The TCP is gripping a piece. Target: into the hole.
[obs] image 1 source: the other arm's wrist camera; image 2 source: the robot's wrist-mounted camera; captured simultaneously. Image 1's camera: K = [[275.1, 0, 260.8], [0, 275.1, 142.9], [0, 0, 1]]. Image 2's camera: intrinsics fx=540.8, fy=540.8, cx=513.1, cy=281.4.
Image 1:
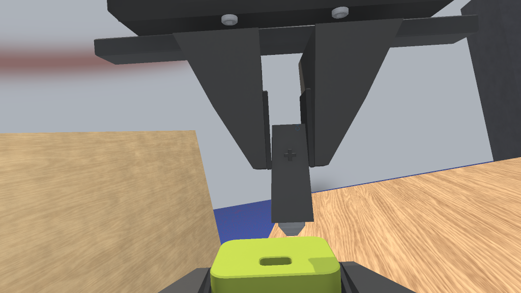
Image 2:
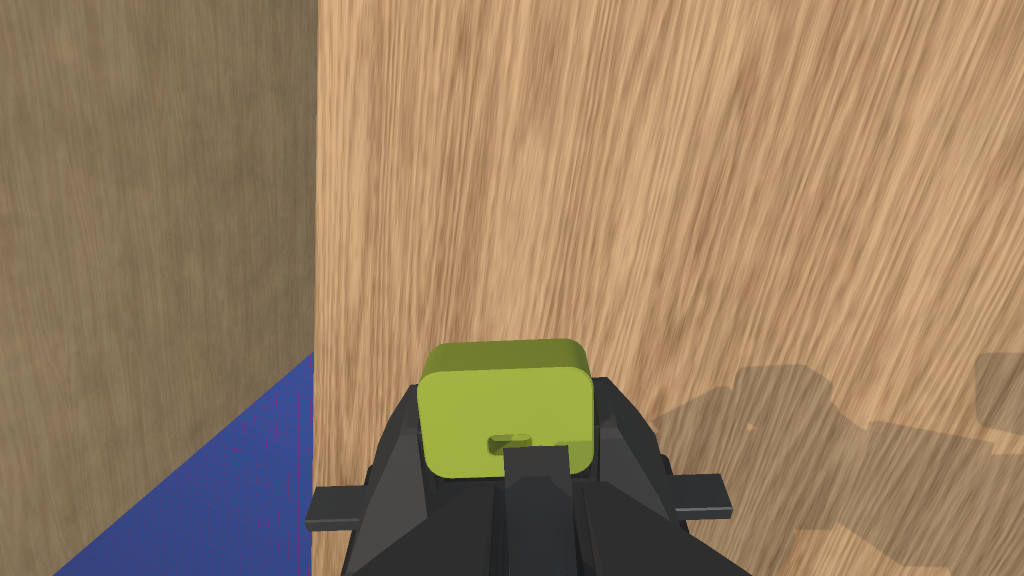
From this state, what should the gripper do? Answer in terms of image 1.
Shift the piece 6.2 mm left and 4.4 mm toward the camera. Then slide it straight in.
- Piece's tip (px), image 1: (291, 234)
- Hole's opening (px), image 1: (275, 260)
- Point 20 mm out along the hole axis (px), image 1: (272, 203)
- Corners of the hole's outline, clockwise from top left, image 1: (260, 257), (290, 256), (292, 263), (259, 265)
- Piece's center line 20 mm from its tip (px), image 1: (289, 180)
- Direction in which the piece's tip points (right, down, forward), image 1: [0.04, 1.00, 0.03]
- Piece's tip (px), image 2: (535, 449)
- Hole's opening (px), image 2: (510, 446)
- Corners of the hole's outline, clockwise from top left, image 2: (487, 436), (531, 435), (532, 455), (489, 456)
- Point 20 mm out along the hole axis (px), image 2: (508, 503)
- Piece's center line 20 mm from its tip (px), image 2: (539, 511)
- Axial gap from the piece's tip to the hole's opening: 7.2 mm
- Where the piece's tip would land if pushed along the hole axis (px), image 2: (534, 431)
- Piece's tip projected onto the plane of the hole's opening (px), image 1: (292, 254)
